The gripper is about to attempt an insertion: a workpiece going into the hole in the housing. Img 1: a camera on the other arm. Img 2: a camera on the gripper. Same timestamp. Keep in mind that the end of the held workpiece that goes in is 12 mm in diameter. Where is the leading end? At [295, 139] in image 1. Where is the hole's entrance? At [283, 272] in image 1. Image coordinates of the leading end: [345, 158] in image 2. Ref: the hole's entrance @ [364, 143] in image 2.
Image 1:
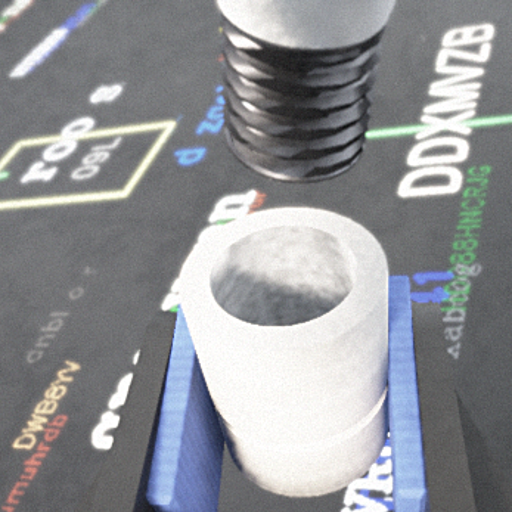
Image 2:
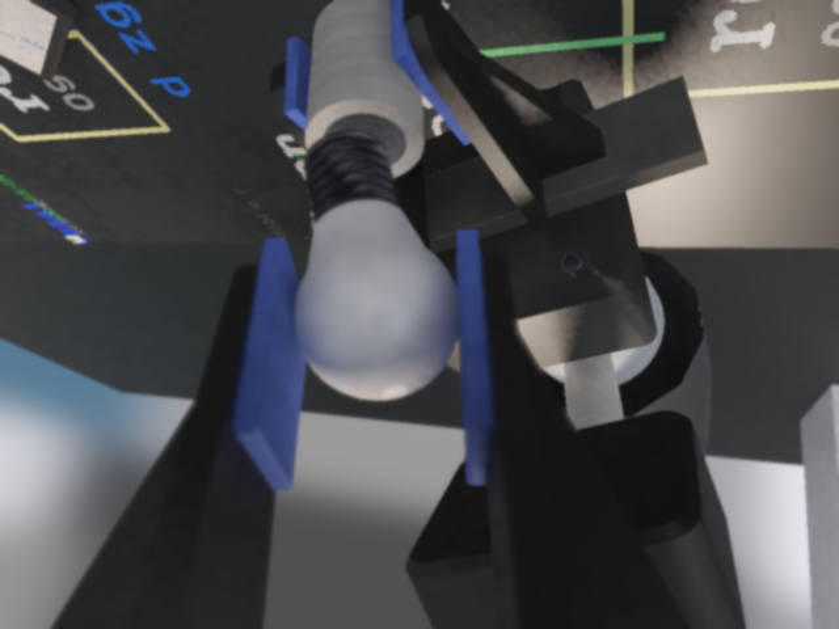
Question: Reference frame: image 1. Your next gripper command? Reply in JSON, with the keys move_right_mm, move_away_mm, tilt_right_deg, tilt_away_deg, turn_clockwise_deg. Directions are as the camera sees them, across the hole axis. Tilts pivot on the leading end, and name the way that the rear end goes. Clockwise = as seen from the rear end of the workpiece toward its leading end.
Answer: {"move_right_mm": -2.6, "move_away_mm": -6.5, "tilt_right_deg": -9, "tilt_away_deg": 7, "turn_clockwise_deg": 0}

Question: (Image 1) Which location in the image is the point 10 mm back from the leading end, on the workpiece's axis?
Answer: [302, 25]

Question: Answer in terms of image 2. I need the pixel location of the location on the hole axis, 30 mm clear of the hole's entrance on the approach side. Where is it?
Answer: [360, 319]

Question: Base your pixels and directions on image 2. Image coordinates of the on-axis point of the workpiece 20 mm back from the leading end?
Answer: [371, 282]

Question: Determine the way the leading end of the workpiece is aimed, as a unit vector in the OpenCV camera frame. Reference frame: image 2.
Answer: [-0.21, -0.87, 0.44]

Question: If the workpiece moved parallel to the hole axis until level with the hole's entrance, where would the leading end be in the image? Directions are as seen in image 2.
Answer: [347, 111]

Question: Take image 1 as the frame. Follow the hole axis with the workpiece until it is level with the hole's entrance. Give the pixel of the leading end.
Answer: [304, 221]
